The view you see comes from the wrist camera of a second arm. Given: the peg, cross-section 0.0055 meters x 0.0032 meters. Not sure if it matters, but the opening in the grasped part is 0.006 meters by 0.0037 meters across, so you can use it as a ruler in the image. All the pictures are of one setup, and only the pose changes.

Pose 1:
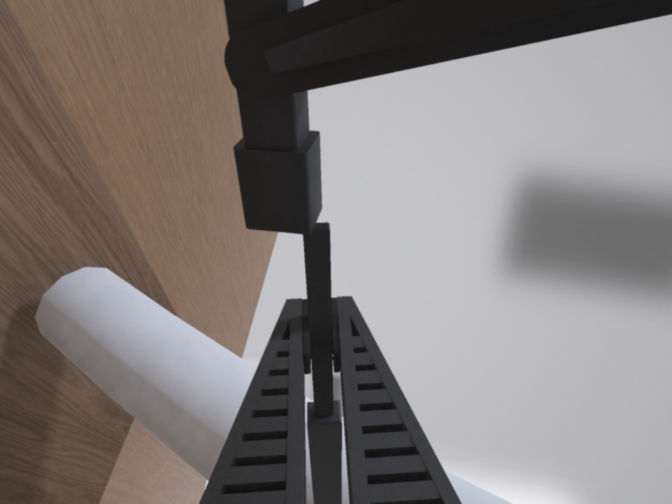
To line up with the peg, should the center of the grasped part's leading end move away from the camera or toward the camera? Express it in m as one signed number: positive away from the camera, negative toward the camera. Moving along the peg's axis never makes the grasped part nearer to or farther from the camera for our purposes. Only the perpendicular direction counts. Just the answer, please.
-0.003
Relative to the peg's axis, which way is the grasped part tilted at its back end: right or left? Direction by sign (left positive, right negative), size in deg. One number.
0
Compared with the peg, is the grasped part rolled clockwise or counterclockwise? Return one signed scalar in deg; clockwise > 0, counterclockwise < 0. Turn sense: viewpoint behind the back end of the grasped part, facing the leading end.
14
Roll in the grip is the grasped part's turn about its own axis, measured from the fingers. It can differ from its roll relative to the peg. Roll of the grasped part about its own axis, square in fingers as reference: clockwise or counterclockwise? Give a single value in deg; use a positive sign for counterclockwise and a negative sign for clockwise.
14

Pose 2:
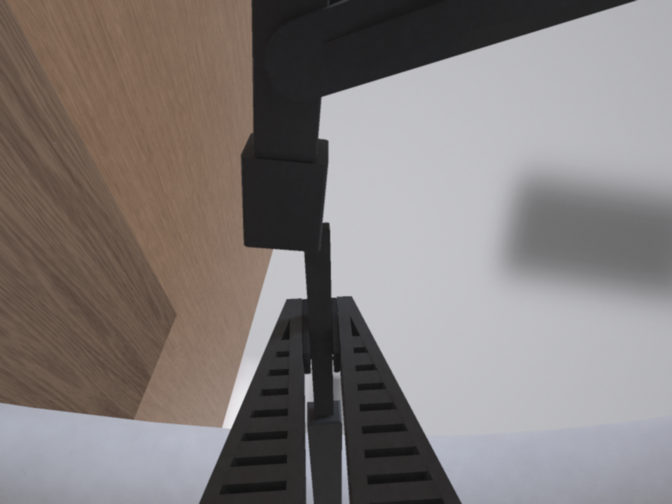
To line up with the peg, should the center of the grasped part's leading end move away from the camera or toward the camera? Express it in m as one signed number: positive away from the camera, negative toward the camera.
0.005
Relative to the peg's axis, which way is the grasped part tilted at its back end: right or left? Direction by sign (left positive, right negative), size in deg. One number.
-6
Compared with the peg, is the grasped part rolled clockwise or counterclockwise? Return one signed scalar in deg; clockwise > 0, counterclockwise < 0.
3
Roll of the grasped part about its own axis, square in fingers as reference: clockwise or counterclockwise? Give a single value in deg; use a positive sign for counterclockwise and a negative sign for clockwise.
-3

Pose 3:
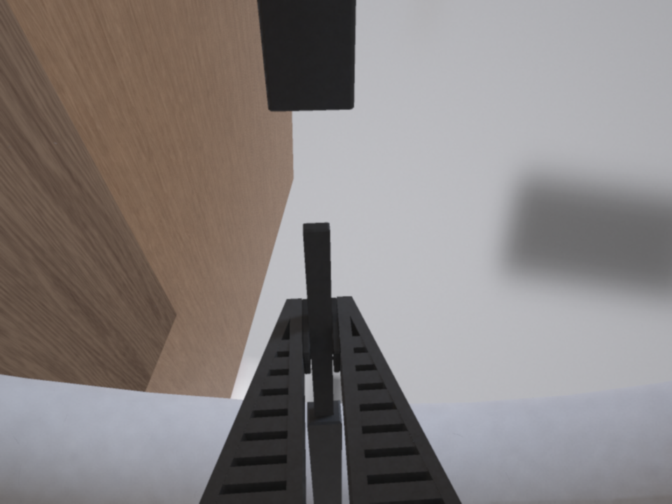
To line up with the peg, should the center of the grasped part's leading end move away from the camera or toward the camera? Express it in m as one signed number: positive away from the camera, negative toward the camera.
0.000
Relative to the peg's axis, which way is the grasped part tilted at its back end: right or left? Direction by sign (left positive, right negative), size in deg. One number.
0
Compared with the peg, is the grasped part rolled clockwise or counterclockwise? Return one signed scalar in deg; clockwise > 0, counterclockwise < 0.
0

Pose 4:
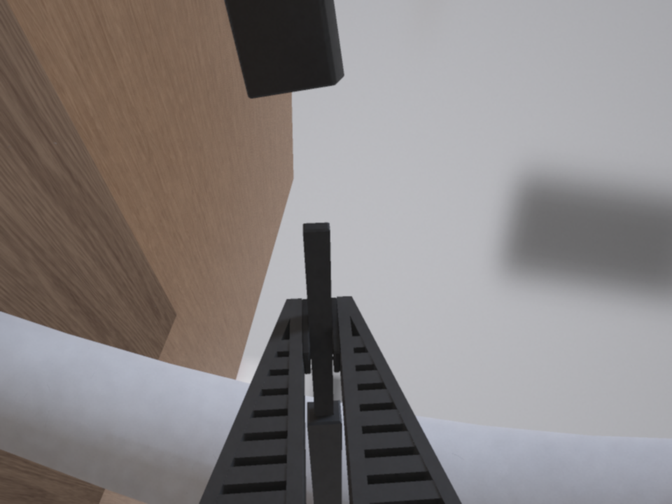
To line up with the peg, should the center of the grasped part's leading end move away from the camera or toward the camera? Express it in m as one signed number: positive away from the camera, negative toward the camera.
0.003
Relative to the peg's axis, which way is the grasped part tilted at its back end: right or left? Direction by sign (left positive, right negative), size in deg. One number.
8
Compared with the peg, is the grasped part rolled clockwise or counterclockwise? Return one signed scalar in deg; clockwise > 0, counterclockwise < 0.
10

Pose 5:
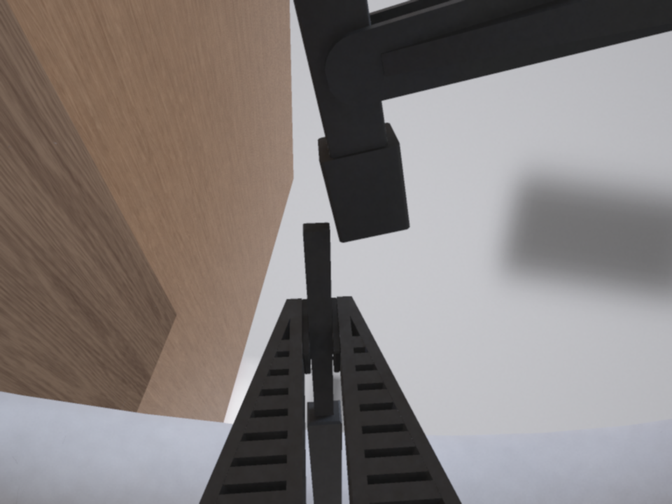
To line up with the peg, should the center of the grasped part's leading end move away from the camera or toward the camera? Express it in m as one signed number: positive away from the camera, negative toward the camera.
0.001
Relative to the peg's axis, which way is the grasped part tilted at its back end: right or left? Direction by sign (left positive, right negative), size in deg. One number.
11
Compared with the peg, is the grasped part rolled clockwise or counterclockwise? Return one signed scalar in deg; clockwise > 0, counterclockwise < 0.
0
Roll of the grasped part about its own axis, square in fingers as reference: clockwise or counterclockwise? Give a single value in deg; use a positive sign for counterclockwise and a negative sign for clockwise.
0

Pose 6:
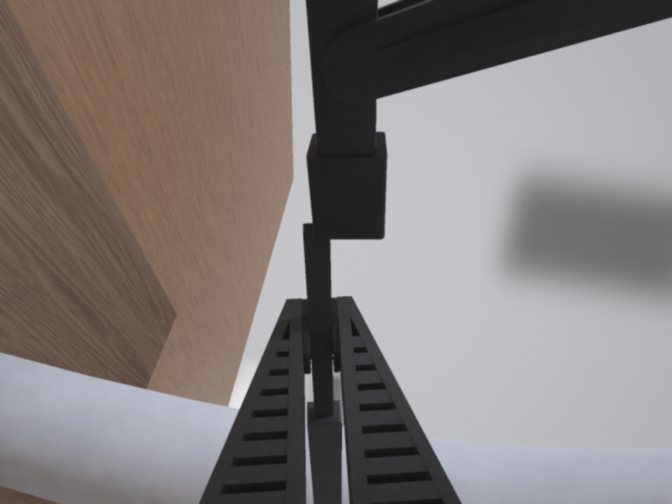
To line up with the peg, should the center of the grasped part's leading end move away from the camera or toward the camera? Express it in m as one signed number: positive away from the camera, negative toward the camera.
0.000
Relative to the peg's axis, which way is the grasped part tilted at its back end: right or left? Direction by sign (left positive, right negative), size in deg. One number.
2
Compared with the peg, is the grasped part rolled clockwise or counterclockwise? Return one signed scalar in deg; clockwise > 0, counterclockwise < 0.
7
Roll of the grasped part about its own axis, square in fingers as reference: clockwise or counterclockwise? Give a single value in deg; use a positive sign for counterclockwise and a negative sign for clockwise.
0

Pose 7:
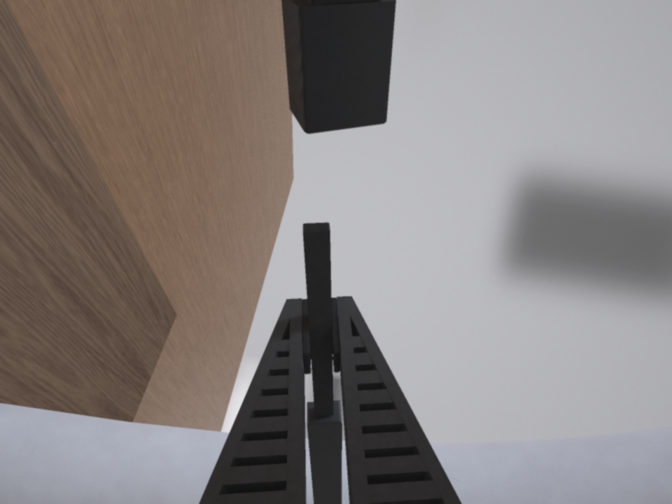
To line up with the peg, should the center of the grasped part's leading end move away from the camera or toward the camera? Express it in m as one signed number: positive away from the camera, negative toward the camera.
0.003
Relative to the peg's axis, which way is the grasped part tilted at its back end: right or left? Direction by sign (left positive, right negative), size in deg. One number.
0
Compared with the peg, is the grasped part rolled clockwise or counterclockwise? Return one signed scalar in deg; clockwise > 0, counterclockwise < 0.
-14

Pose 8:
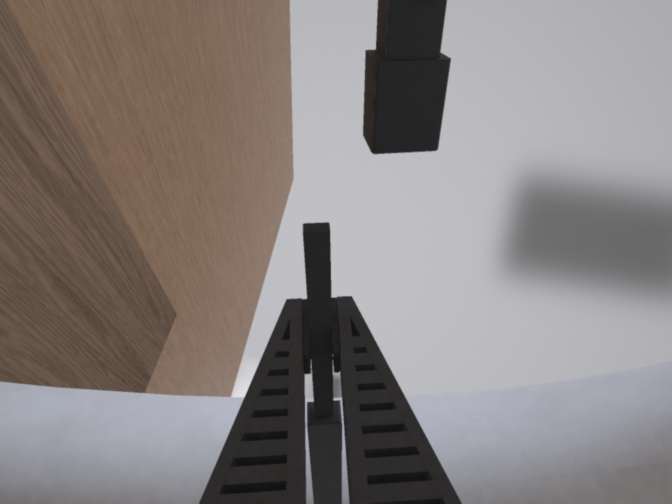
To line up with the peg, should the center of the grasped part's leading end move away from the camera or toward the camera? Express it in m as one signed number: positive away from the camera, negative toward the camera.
-0.013
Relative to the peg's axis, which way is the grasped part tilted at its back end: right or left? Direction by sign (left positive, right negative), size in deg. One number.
0
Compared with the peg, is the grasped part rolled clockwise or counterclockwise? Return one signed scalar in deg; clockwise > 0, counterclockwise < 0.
-3
